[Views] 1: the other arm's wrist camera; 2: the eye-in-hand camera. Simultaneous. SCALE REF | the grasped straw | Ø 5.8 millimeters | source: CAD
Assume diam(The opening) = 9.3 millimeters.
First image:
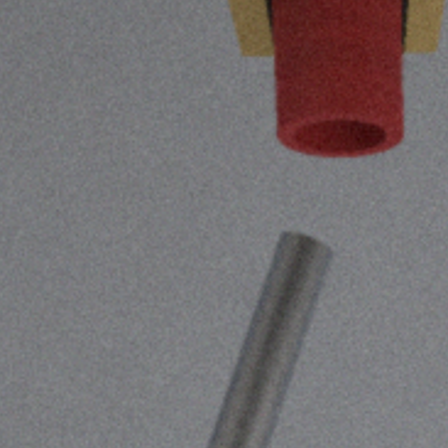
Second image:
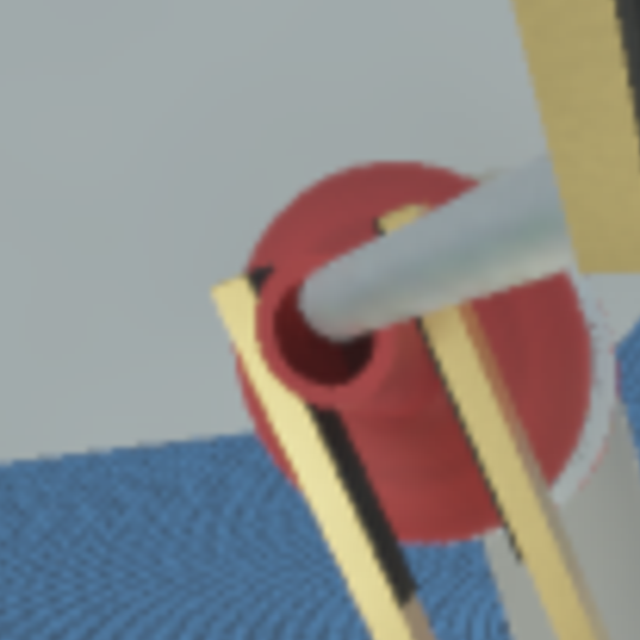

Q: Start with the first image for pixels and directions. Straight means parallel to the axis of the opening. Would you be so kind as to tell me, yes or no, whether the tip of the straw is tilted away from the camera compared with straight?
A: Yes
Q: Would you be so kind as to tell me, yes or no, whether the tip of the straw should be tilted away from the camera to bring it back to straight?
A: No
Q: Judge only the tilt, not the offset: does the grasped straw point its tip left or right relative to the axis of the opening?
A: right
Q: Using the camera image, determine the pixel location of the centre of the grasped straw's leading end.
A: (307, 245)
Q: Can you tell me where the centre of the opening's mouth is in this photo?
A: (340, 137)
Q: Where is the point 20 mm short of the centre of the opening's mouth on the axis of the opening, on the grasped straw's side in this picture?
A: (347, 337)
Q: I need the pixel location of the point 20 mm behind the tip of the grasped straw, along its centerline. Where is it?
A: (243, 430)
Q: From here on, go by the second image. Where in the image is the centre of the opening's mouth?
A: (324, 332)
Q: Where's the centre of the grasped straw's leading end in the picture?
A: (335, 302)
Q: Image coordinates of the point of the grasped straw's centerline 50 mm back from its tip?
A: (460, 251)
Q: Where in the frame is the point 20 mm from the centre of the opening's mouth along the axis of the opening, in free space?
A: (271, 316)
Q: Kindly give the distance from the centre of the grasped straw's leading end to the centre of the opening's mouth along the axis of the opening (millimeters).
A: 11 mm
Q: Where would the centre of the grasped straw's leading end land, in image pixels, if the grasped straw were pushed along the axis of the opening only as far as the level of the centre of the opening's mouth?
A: (360, 311)
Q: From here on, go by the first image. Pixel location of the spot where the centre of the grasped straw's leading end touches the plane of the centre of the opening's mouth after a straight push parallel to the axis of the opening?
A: (303, 139)
